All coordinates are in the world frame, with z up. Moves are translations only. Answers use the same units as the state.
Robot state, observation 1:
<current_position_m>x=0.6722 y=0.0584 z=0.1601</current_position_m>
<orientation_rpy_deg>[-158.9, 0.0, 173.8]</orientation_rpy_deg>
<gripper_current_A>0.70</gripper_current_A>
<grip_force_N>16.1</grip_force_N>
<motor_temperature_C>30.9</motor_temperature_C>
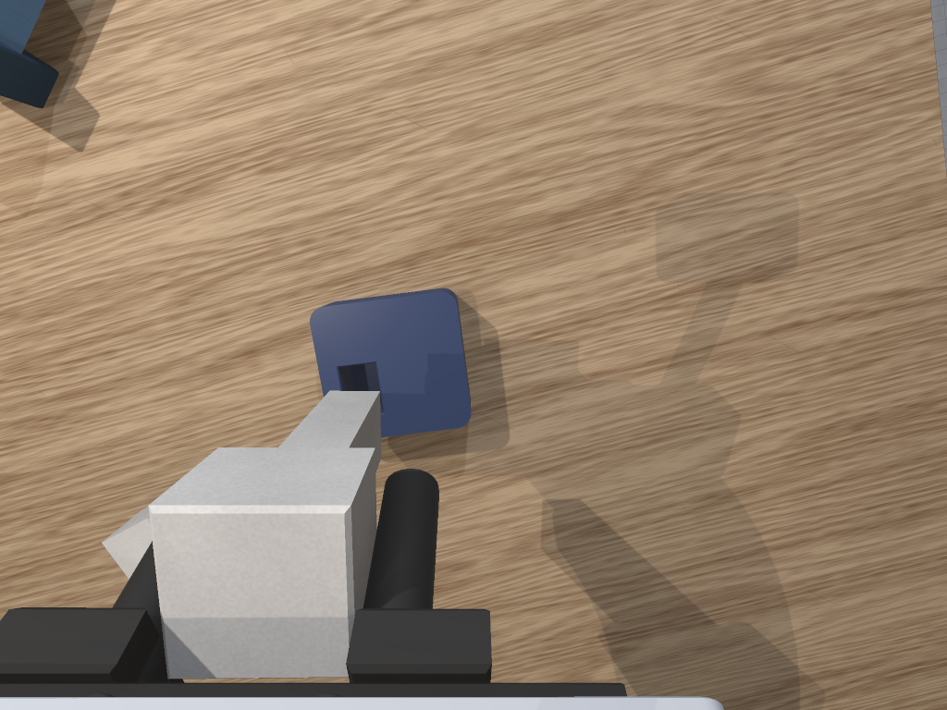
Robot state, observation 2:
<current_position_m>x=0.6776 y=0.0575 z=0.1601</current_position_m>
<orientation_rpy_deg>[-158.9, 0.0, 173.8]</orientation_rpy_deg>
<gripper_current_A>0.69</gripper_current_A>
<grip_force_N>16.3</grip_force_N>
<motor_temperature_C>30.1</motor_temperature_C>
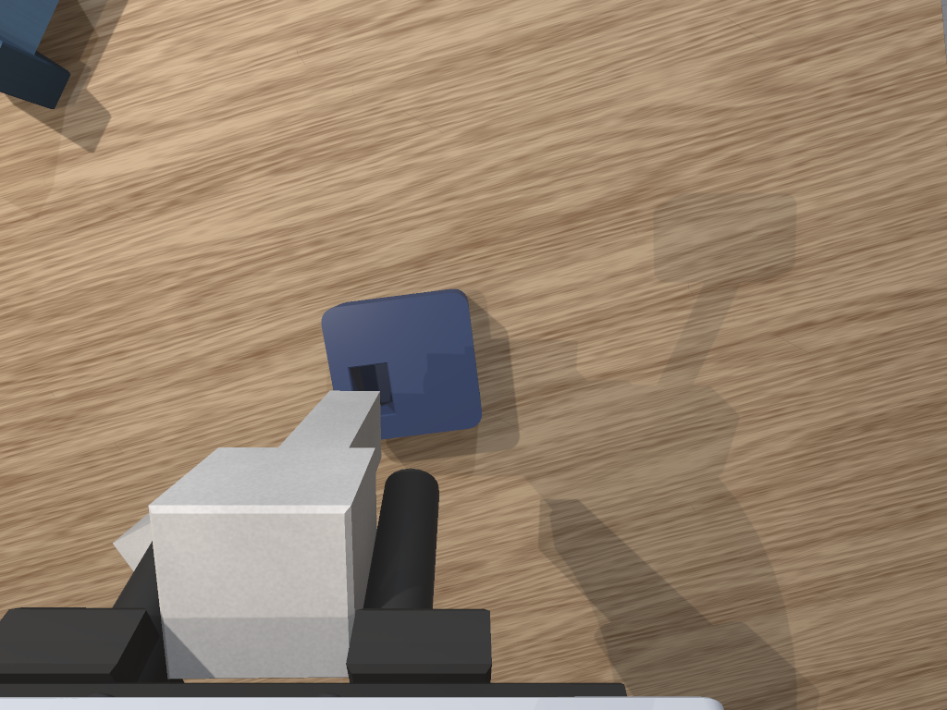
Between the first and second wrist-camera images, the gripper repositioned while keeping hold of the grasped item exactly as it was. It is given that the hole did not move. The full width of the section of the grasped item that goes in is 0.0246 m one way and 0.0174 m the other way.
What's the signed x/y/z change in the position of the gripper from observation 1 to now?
x=0.0054 y=-0.0009 z=0.0000

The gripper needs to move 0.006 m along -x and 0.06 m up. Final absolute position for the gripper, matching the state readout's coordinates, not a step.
x=0.6716 y=0.0575 z=0.2201
